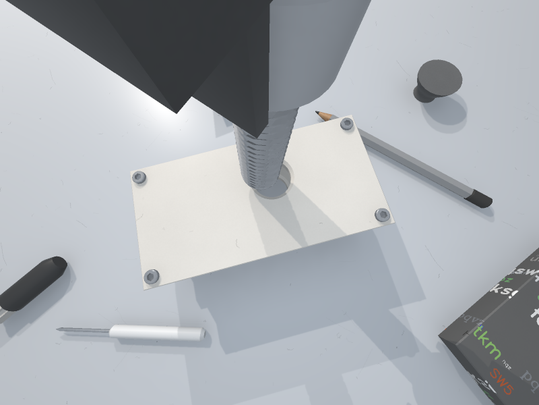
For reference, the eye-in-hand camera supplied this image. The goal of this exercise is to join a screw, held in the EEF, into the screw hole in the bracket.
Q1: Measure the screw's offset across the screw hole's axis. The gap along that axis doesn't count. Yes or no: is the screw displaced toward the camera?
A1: No
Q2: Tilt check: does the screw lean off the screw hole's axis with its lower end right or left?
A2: Left
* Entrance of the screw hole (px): [271, 177]
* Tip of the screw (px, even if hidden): [260, 172]
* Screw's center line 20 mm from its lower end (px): [261, 154]
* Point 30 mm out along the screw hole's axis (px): [270, 153]
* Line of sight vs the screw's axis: 22°
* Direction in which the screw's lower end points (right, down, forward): [-0.05, 0.26, 0.97]
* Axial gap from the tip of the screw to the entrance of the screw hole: 0.57 cm
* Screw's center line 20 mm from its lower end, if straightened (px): [257, 155]
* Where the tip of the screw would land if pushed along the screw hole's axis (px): [261, 176]
